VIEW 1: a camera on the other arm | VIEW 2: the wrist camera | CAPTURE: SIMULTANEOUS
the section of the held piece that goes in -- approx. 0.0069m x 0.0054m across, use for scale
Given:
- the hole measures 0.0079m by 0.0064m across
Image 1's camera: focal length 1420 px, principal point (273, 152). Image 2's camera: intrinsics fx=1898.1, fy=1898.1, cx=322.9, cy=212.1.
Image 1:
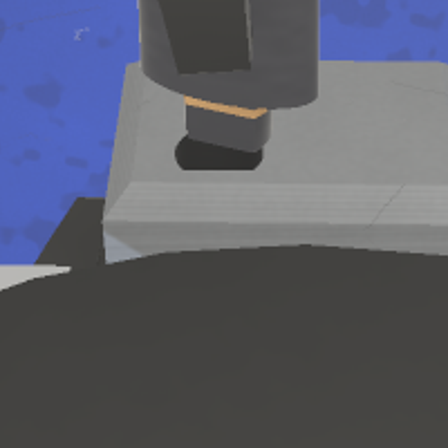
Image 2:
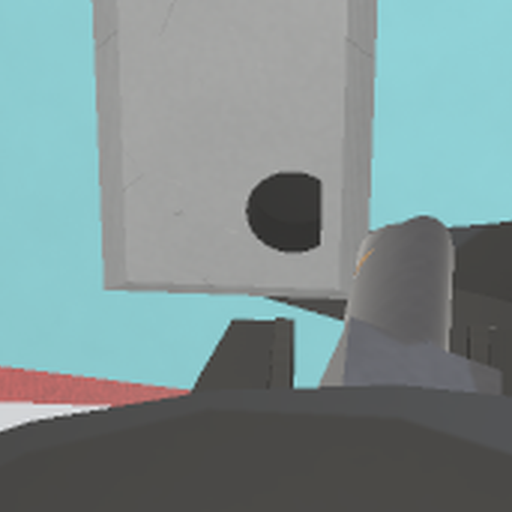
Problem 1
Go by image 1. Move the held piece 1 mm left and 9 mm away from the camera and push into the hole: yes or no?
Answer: No. Swing the held piece's rear end 2° toward the camera, pivoting on its tip. Twist it 20° counterclockwise, as seen from its rear end. Then make that move, and guide it straight in.
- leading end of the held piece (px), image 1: (229, 132)
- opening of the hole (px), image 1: (219, 152)
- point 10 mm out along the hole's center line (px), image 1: (217, 59)
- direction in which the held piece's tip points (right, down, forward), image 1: [-0.01, 0.80, 0.60]
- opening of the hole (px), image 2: (292, 212)
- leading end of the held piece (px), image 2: (400, 259)
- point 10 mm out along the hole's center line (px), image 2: (286, 273)
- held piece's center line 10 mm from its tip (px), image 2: (395, 326)
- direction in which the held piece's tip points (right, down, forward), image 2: [0.07, -0.48, 0.87]
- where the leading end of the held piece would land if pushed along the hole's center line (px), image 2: (400, 202)
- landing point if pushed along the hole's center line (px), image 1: (230, 221)
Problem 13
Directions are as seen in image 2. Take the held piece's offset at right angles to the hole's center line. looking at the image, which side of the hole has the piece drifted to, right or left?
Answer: right
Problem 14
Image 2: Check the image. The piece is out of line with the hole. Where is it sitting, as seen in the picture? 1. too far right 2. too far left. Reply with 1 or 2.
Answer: 1
